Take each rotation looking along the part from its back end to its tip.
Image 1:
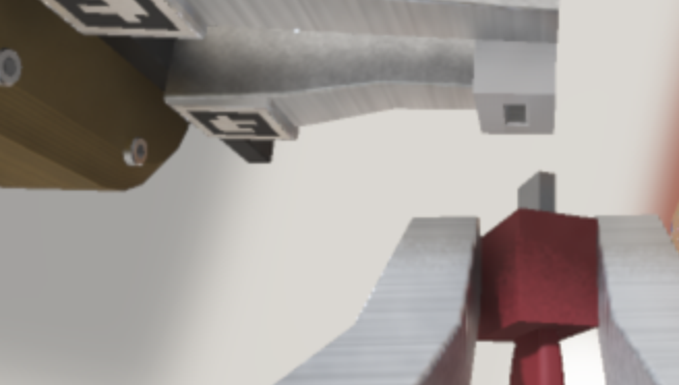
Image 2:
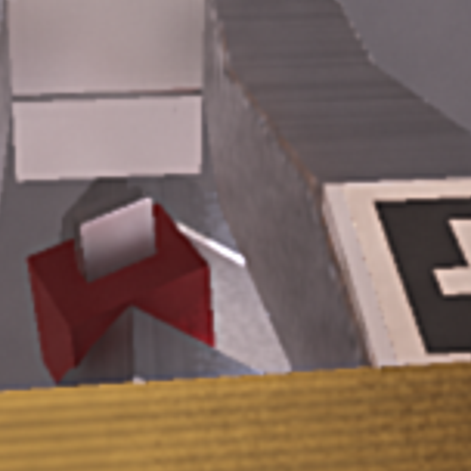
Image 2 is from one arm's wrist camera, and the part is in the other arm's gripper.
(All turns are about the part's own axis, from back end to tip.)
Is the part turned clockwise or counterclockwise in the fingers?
clockwise
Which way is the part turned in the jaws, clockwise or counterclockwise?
clockwise
